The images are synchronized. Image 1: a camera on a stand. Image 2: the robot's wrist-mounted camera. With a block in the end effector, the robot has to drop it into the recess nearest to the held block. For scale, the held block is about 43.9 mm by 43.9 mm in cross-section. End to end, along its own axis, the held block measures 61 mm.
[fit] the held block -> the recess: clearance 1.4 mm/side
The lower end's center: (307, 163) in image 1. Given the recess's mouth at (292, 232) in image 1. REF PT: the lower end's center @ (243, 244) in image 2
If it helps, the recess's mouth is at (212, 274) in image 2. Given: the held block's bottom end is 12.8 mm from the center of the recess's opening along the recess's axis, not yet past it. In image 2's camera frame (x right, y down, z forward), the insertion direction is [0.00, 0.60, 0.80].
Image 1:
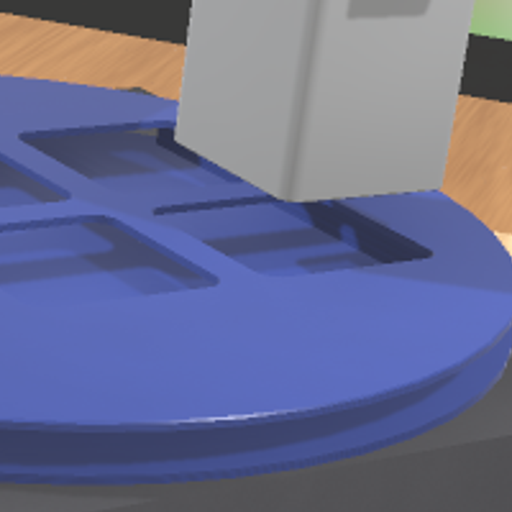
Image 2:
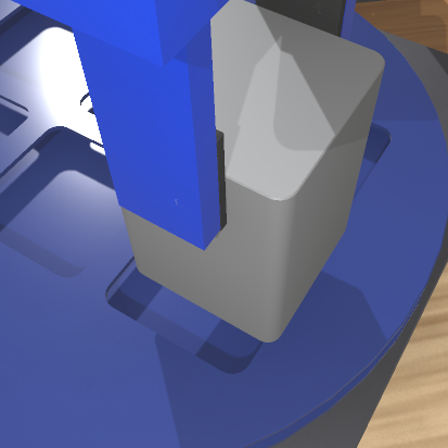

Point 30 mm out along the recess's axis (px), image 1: (309, 95)
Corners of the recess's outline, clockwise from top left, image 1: (142, 208), (313, 189), (443, 256), (268, 279)
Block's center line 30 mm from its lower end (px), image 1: (328, 26)
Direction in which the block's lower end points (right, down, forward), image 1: [-0.14, 0.89, 0.44]
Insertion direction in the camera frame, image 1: [-0.11, 0.89, 0.44]
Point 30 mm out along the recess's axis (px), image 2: (207, 212)
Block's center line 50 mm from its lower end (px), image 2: (243, 119)
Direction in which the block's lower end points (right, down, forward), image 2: [0.00, 0.58, 0.82]
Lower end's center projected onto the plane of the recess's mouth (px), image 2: (243, 269)
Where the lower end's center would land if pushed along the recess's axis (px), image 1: (300, 220)

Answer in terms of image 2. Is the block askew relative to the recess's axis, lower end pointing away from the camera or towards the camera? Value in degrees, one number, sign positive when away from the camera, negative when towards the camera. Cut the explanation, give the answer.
2

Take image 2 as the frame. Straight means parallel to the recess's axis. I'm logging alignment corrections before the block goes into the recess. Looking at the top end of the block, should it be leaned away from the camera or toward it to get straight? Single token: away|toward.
away

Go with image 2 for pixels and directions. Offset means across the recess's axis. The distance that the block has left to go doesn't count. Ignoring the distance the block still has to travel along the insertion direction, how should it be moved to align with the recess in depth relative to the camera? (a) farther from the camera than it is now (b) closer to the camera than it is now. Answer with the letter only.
b

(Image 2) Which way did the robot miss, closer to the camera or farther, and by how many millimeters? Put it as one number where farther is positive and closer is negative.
+1.3 mm

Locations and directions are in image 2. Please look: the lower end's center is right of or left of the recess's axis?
Right

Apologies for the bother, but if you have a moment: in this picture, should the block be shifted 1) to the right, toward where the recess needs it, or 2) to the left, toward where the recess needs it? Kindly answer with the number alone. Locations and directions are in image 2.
2

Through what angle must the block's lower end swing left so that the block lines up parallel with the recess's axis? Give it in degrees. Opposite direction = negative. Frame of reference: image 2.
0
